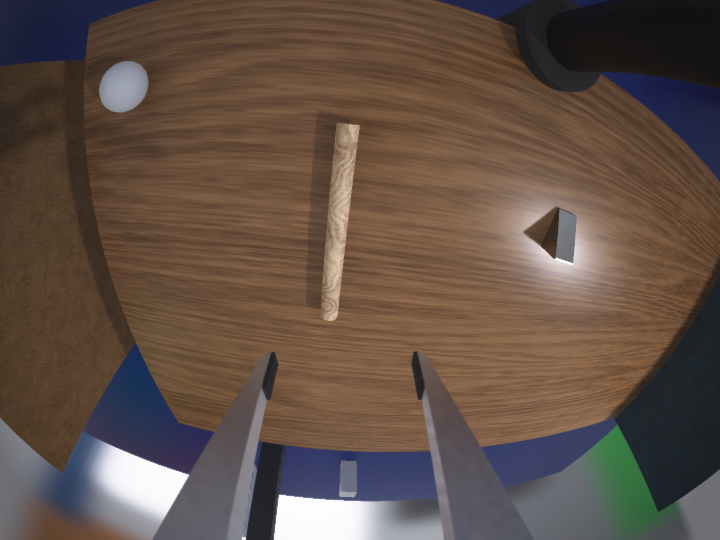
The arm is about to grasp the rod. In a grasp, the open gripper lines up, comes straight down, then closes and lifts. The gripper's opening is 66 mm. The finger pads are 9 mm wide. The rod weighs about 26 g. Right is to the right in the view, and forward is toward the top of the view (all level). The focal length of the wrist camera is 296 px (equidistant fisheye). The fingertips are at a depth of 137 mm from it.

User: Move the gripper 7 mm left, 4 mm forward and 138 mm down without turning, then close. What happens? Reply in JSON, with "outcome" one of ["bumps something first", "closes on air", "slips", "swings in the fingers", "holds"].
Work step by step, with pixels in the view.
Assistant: Open fingertips: (301, 233) and (377, 232)
Their height above the table: 7 mm
Way in: clear.
The fingers overlap it by 10 mm from their tips.
Width at the pads: 18 mm
Once gripped, the pads press on it about 5° from head-on.
Weight: about 26 g
Center of mass: (336, 232), 1 mm horizontally from the middle of where it's gripped
The pads can hold that.
Answer: {"outcome": "holds"}
